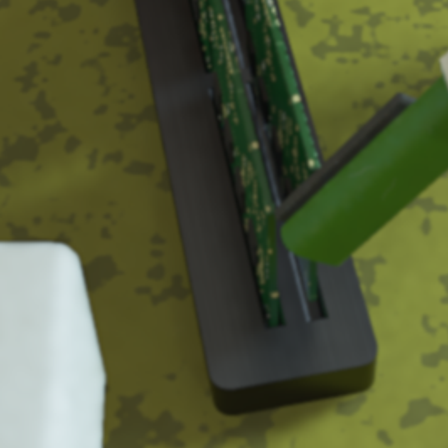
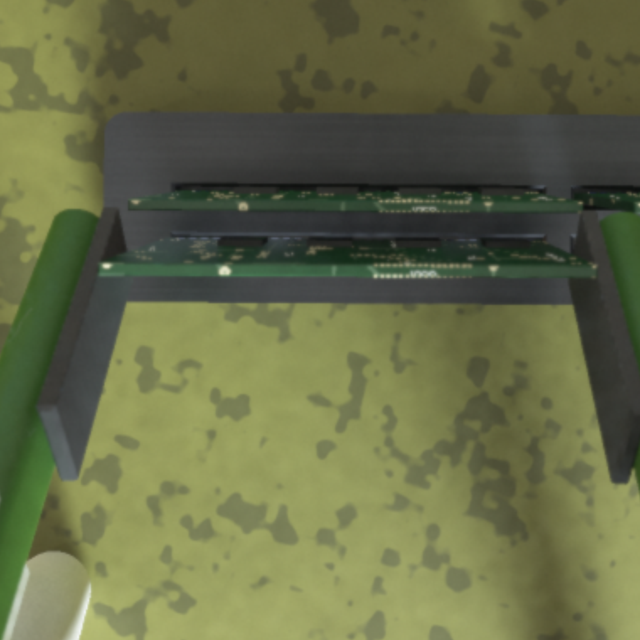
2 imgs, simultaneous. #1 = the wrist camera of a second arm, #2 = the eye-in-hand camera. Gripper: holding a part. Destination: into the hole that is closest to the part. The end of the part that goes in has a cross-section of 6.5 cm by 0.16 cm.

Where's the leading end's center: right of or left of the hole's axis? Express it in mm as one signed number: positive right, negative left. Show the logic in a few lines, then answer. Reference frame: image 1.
Leading end at [280, 177], hole at [284, 191]
Gap along the axis ≈ 6.3 mm
Pushed straight in, it lands at [280, 195]
Its miss has a component of 4.1 px left
Scale that way ≈ 4.56 px/mm
Offset = 4.1 / 4.56 = 0.9 mm
Final answer: -0.9
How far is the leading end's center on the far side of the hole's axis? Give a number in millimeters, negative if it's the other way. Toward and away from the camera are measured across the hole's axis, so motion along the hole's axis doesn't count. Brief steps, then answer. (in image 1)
Leading end at [280, 177], hole at [284, 191]
Gap along the axis ≈ 6.3 mm
Pushed straight in, it lands at [280, 195]
Its miss has a component of 3.4 px toward the camera
Scale that way ≈ 3.6 px/mm
Offset = 3.4 / 3.6 = 0.9 mm
Final answer: -0.9
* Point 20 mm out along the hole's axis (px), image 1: [283, 133]
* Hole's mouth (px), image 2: [358, 245]
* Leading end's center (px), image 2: [353, 242]
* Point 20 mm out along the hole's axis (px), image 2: [356, 256]
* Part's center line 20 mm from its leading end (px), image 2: [351, 253]
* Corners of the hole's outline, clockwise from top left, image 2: [174, 235], [542, 237], [542, 255], [174, 253]
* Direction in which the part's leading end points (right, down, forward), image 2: [0.00, -0.01, 1.00]
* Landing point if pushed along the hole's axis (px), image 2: [354, 239]
